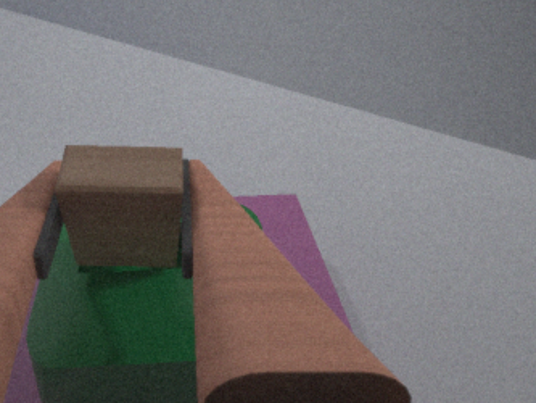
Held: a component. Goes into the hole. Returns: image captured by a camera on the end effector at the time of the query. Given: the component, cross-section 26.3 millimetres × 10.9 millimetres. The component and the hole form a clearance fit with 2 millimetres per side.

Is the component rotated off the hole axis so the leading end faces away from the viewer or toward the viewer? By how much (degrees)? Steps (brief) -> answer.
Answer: Leading end at (128, 245)
30 mm back along its center line: (123, 190)
If it were straight, that would be at (122, 160)
The difference has a component of 26.3 px toward the viewer
At about 3.0 px/mm, that's 26.3 / 3.0 = 8.8 mm
Its top leans asin(8.8 / 30) = 17° that way, so its leading end points away from the viewer
Answer: 17 deg away
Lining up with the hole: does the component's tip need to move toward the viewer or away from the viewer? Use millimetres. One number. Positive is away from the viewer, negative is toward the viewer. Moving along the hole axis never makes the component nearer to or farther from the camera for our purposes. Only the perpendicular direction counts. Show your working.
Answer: Leading end at (128, 245), hole at (134, 246)
Gap along the axis ≈ 4.0 mm
Pushed straight in, it lands at (129, 255)
Its miss has a component of 8.8 px toward the viewer
Scale that way ≈ 3.12 px/mm
Offset = 8.8 / 3.12 = 2.8 mm
Answer: +2.8
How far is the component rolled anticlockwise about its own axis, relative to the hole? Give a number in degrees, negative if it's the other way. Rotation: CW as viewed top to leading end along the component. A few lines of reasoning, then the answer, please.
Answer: Across its leading end, its midline runs from (84, 245) to (172, 246)
Matched to the hole, that would run from (83, 247) to (172, 244)
So it's rolled about 3° clockwise
Answer: -3
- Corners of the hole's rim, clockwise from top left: (85, 226), (185, 222), (189, 268), (77, 273)
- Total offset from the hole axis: 3.4 mm
